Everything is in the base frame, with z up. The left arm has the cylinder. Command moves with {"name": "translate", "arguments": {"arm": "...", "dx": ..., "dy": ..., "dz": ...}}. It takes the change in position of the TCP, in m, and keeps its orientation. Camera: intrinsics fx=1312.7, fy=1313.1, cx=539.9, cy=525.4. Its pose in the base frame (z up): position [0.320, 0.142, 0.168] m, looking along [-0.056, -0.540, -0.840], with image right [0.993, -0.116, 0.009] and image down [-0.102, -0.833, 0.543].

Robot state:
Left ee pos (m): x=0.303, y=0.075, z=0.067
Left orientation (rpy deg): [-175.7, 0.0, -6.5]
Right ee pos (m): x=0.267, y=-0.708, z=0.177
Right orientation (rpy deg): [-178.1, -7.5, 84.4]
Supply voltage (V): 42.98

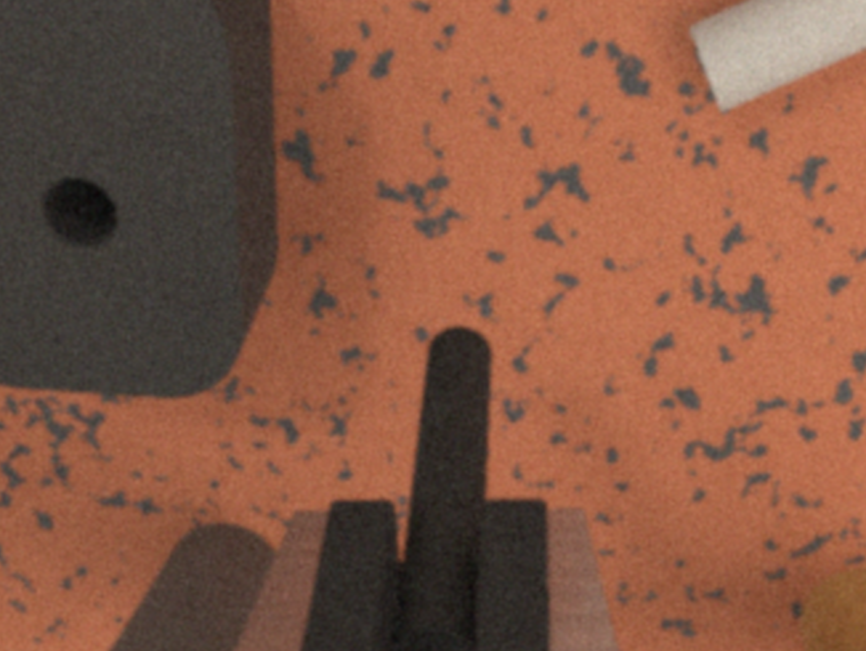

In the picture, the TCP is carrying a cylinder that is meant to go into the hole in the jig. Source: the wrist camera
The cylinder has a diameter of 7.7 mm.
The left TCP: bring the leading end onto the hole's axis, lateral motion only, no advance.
{"name": "translate", "arguments": {"arm": "left", "dx": -0.039, "dy": 0.022, "dz": 0.000}}
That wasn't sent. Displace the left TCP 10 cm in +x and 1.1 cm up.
{"name": "translate", "arguments": {"arm": "left", "dx": 0.100, "dy": 0.000, "dz": 0.011}}
